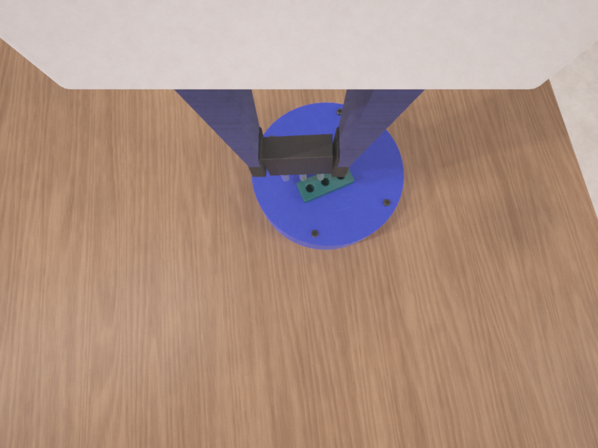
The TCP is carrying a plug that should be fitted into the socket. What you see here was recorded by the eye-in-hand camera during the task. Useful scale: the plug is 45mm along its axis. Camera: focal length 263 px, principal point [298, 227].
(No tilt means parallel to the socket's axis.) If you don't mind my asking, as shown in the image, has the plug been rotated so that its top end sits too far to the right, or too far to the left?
Its top end sits 4.9° too far to the left.
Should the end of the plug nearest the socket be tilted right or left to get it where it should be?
left
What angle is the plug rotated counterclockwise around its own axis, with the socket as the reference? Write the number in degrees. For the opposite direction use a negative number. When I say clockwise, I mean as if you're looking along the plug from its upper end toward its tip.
-23.5
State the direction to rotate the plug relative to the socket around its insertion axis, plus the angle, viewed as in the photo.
counterclockwise, 23.5°
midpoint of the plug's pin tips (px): [303, 177]
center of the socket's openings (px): [325, 181]
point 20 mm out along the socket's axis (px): [328, 170]
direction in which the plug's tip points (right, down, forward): [0.09, 0.18, 0.98]
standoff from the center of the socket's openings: 5.9 mm
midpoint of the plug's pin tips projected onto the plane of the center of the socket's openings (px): [303, 180]
